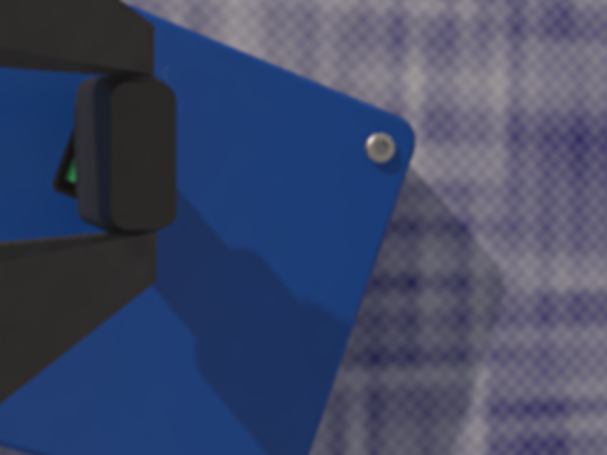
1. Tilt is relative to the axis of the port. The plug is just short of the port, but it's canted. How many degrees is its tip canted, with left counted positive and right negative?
+2°
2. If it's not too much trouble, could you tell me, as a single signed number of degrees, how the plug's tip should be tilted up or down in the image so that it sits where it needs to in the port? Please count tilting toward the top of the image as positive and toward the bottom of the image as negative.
-3°
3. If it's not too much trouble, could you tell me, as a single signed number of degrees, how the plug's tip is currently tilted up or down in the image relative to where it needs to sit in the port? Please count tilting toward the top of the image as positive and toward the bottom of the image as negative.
+3°
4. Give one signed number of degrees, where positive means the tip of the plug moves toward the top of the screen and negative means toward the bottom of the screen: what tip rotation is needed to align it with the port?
-3
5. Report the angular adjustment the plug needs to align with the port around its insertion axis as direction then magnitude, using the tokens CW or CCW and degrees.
CW 21
